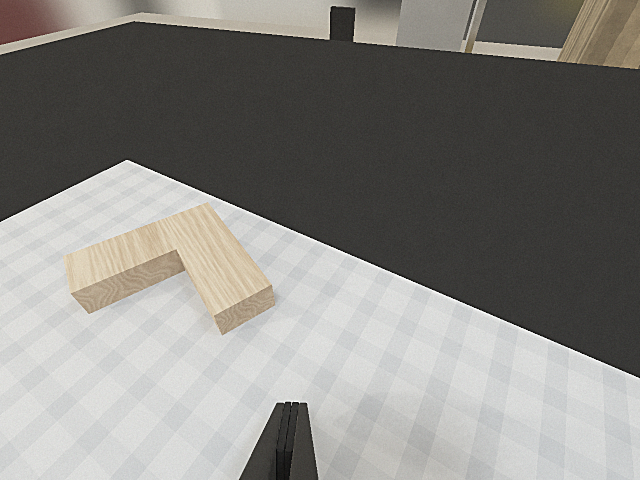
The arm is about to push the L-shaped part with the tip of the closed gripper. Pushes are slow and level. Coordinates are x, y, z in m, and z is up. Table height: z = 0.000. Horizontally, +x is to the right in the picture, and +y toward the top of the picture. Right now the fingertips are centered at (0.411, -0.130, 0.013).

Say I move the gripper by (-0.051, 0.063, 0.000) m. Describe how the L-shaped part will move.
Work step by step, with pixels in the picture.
The push goes from (291, 415) to (200, 281).
In the picture, it goes mostly up.
The center of mass is at (181, 261). Projected to the push's height, it's at (178, 256).
The push's line passes through the center of mass.
Pushing up, through the center of mass, slides it with almost no turn.
Answer: It slides along with almost no turn.

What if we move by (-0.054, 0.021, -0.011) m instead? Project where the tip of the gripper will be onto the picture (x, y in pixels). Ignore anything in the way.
(173, 370)

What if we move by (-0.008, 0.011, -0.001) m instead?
(272, 386)
